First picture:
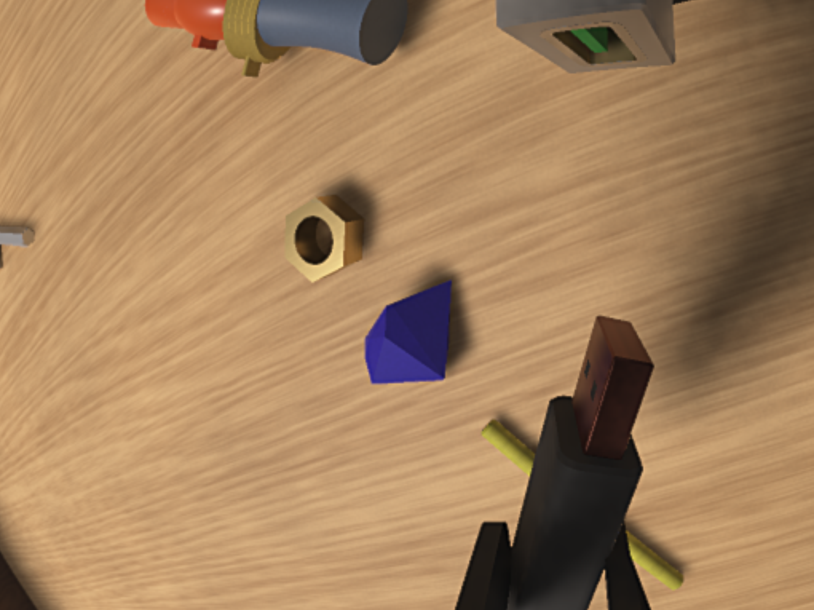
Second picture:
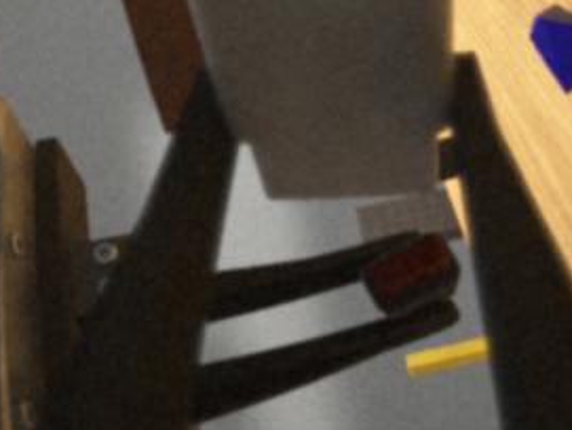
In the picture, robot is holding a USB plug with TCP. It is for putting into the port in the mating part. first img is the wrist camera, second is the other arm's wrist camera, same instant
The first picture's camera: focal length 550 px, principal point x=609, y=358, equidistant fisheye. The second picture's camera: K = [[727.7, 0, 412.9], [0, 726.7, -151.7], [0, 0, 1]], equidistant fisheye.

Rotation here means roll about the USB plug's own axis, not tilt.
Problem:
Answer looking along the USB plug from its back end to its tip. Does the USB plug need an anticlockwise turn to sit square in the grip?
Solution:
yes
